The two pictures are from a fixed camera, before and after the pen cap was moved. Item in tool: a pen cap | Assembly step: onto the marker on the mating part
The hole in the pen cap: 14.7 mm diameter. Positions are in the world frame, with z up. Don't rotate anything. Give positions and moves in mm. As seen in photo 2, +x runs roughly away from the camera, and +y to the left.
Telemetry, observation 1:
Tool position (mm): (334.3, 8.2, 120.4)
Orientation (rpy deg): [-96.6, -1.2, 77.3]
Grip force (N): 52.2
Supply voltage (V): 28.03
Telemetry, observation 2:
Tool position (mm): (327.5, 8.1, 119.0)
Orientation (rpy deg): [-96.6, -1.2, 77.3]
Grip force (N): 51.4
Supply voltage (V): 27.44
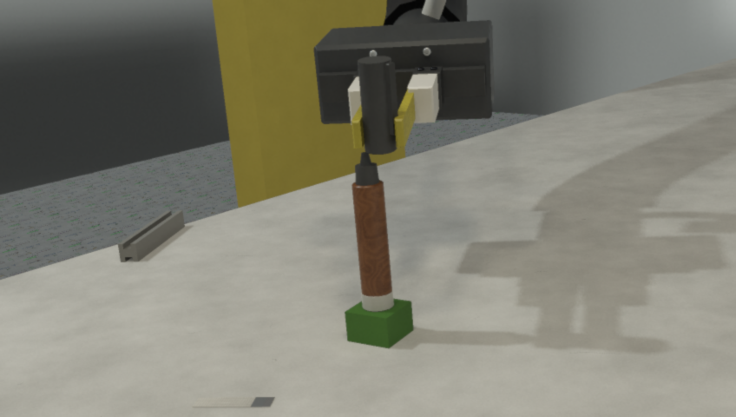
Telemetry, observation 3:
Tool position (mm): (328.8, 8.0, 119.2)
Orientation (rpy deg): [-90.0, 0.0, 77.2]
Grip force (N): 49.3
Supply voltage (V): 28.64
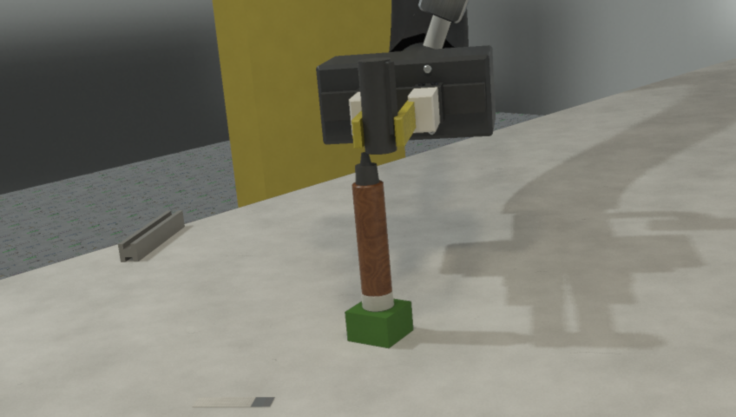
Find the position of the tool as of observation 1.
(334.3, 8.2, 120.4)
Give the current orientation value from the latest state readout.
[-90.0, 0.0, 77.2]
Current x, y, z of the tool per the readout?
(328.8, 8.0, 119.2)
